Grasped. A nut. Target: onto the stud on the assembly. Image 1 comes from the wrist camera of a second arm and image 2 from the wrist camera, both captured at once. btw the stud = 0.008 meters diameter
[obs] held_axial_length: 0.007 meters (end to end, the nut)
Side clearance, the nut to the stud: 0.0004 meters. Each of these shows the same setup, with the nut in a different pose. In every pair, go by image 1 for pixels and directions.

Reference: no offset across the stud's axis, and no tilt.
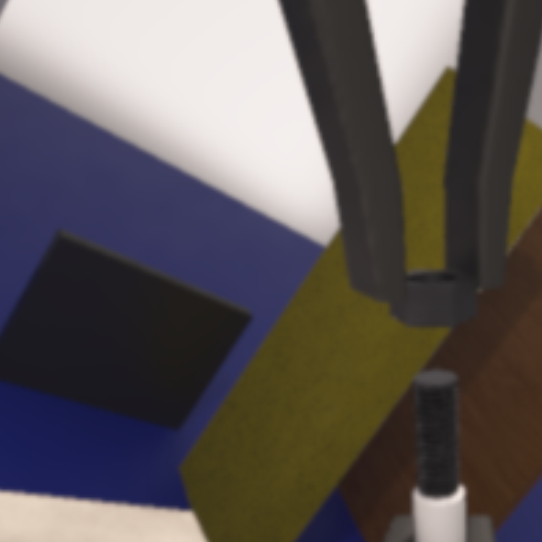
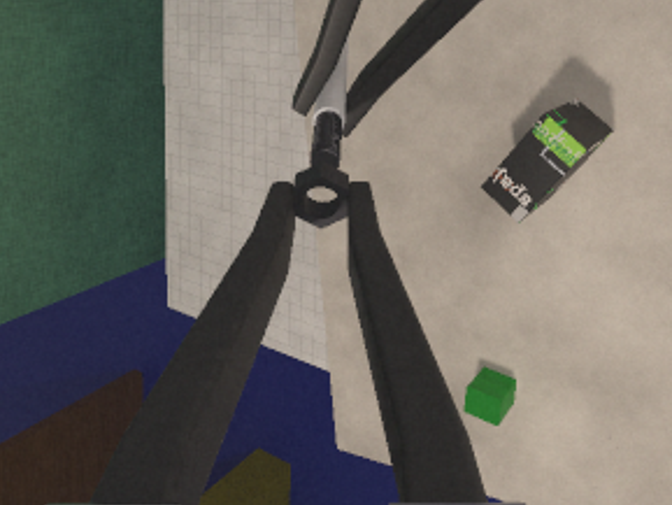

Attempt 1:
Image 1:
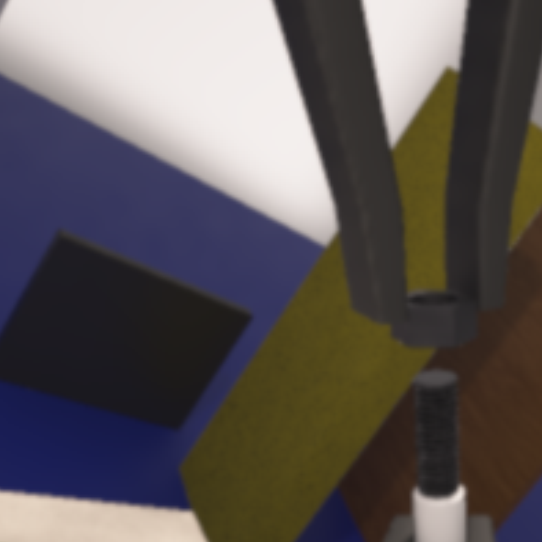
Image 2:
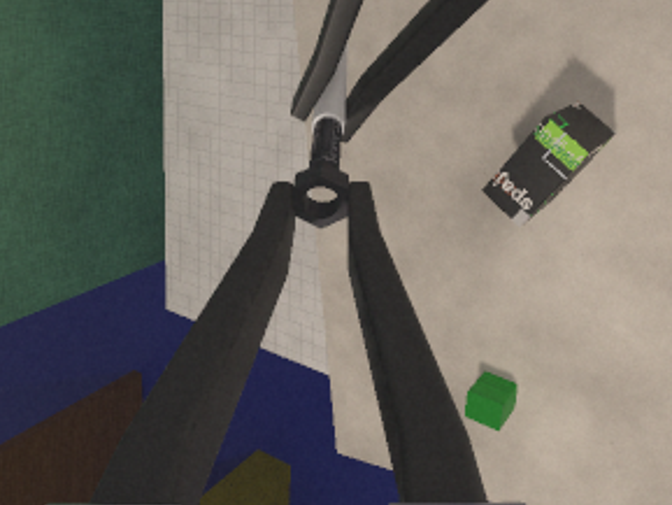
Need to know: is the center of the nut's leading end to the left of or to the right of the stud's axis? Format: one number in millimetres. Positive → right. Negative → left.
0.0
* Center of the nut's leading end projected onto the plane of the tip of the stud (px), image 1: (435, 377)

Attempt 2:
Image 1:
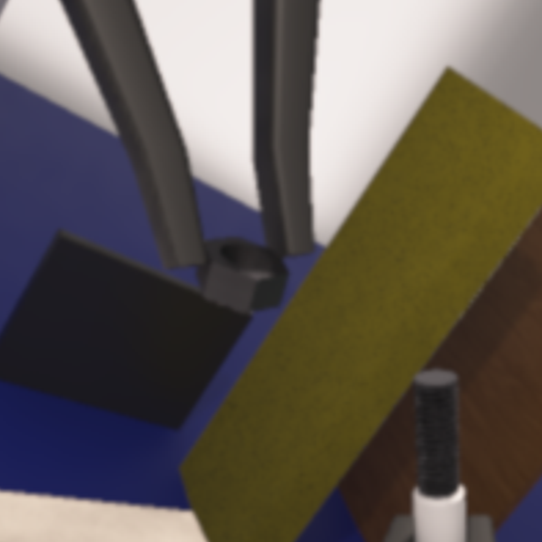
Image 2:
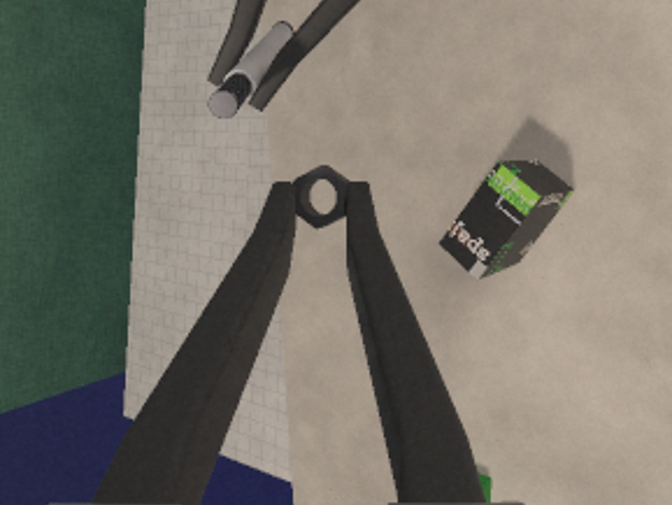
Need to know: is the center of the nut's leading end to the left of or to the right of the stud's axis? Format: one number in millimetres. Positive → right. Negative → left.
-32.3
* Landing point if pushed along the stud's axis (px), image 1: (247, 373)

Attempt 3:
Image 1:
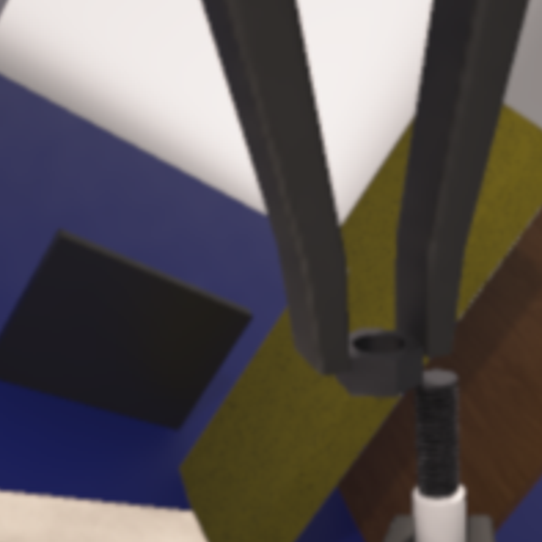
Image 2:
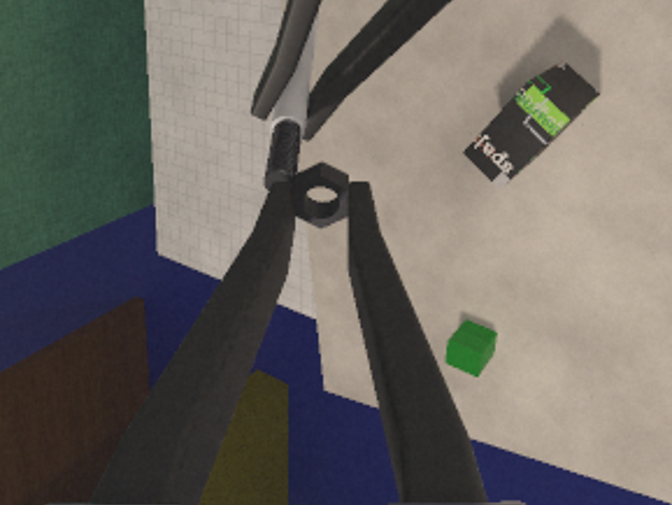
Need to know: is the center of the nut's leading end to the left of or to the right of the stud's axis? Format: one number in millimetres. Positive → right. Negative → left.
-9.6
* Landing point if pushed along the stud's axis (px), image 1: (379, 387)

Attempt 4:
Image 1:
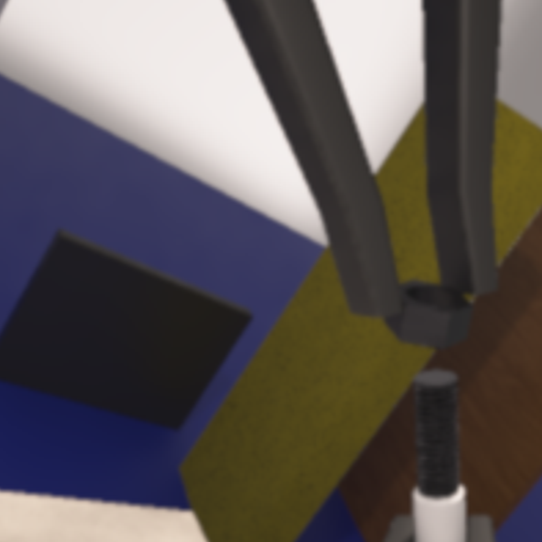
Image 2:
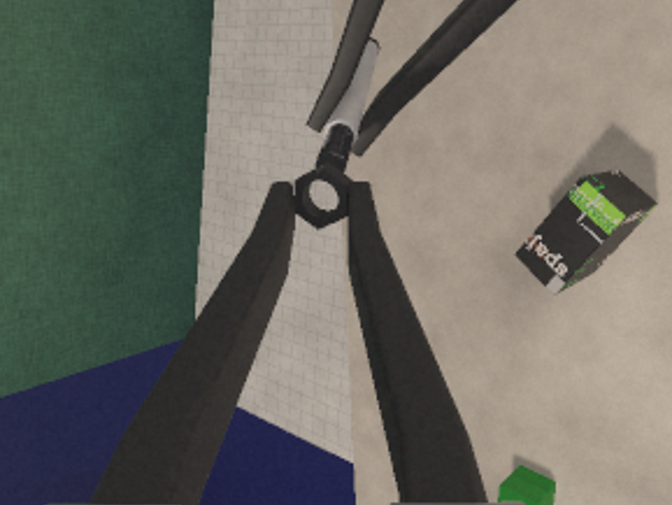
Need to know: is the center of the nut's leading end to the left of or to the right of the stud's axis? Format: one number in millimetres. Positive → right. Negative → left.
-1.6
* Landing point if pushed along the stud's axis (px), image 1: (425, 371)
